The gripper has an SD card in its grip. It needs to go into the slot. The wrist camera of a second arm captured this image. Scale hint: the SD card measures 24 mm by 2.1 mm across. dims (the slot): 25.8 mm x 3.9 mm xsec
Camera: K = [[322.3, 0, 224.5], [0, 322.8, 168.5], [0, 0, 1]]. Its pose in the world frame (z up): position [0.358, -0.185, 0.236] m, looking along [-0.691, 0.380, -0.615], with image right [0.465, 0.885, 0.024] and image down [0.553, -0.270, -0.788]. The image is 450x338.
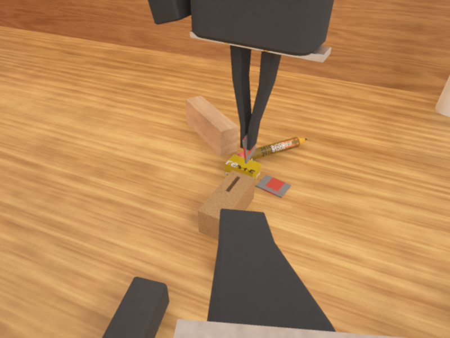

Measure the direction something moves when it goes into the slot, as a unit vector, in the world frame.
[0.00, 0.00, -1.00]
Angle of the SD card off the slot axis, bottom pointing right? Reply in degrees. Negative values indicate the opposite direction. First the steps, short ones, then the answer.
Bottom at [250, 156]
10 mm back along its center line: [249, 149]
If it were straight, that would be at [251, 148]
The difference has a component of 1.3 px left
At about 0.96 px/mm, that's 1.3 / 0.96 = 1.4 mm
Its top leans asin(1.4 / 10) = 8° that way, so its bottom points right
Answer: 8
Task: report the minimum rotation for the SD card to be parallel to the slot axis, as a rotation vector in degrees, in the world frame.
[-11, -2, 0]
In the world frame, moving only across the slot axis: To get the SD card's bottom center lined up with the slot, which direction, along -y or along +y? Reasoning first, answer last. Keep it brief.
Move right ≈ -16.0 mm, along [0.54, 0.84, 0.00]
Move farther from the camera ≈ -38.5 mm, along [-0.84, 0.54, 0.00]
y: -16.0 × 0.84 + -38.5 × 0.54 = -34.2 mm
Answer: -y
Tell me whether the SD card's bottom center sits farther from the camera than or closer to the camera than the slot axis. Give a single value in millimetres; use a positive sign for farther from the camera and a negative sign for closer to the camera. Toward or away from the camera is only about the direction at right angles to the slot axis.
38.5
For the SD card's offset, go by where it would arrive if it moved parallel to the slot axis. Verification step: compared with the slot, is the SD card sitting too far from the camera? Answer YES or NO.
YES
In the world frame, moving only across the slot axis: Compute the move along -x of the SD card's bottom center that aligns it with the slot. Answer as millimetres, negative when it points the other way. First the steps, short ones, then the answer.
Move right ≈ -16.0 mm, along [0.54, 0.84, 0.00]
Move farther from the camera ≈ -38.5 mm, along [-0.84, 0.54, 0.00]
x: -16.0 × 0.54 + -38.5 × -0.84 = 23.7 mm
Answer: -23.7
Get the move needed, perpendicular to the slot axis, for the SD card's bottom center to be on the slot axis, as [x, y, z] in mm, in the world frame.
[23.8, -34.2, 0.0]
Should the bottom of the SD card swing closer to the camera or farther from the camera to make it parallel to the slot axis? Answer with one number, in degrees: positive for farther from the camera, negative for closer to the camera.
-8
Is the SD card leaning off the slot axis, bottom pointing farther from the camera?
yes
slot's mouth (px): [233, 183]
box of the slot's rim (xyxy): [225, 175, 240, 191]
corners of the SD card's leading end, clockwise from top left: [254, 148], [256, 149], [246, 163], [244, 163]
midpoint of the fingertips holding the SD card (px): [248, 145]
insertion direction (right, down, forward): [-0.02, 0.79, 0.62]
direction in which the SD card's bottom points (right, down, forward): [0.12, 0.70, 0.70]
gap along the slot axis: 7.1 mm
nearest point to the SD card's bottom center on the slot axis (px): [233, 178]
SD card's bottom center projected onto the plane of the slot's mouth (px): [250, 161]
